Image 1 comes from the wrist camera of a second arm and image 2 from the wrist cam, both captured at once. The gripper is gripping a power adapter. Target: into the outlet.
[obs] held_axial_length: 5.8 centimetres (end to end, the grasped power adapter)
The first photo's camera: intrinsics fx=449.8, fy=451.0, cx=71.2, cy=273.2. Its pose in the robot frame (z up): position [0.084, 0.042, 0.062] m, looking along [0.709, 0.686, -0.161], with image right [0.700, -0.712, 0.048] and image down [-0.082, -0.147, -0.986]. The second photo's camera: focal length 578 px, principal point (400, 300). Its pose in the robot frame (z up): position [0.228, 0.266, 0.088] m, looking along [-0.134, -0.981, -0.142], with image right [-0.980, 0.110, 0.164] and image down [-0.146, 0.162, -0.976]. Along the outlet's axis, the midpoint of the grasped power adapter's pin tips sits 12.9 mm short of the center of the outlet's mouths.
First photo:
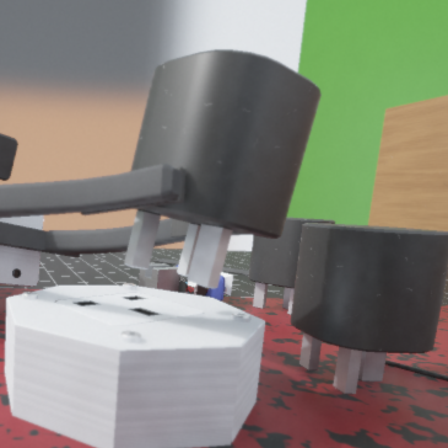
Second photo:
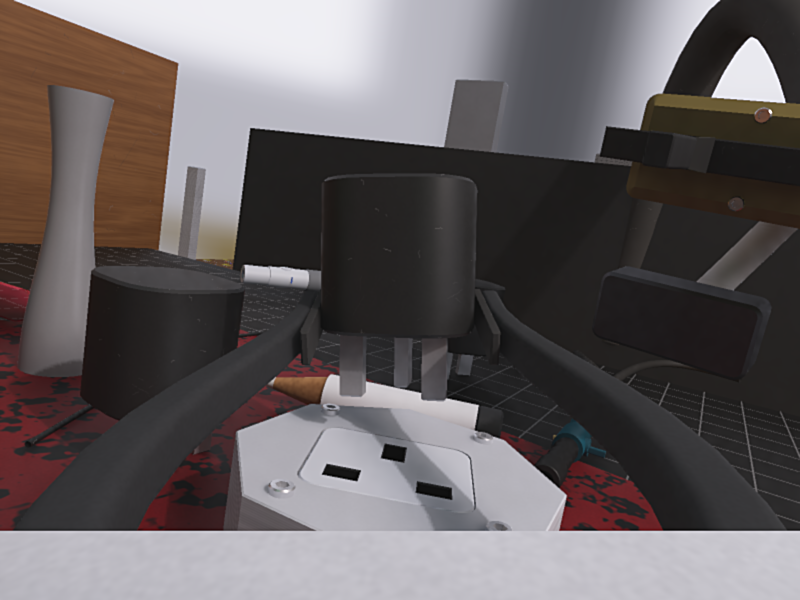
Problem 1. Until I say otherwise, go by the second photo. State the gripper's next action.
Tilt the power adapter's rear end 9 deg right and 5 deg to the near side, pivoting on its bottom. Twist it 5 deg counterclockwise, as seen from its rear end. Shift the power adapter 1.5 mm right and 20.8 mm to the near side. Then slide it straight in.

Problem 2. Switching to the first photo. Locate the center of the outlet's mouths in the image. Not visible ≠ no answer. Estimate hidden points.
(129, 306)

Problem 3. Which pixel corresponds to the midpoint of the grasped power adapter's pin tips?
(183, 278)

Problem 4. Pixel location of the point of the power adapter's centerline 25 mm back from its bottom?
(204, 196)

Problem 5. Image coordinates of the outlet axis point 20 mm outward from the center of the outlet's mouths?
(133, 247)

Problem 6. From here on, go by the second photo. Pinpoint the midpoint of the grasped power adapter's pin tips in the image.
(398, 390)

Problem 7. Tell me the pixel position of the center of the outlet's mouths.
(391, 464)

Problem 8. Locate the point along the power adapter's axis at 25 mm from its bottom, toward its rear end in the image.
(400, 301)

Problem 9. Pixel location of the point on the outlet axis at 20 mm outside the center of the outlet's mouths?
(404, 388)

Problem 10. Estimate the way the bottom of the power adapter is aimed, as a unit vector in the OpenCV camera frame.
[-0.01, 1.00, 0.06]

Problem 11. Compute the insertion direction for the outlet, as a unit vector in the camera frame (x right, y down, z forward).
[-0.16, 0.98, 0.14]

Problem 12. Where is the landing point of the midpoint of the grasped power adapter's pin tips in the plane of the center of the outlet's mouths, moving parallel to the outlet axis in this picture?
(391, 433)

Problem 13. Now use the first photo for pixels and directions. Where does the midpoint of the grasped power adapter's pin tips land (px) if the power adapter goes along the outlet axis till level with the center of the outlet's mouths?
(179, 320)

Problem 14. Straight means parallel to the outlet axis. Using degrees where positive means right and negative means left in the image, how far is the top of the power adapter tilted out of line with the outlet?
9°
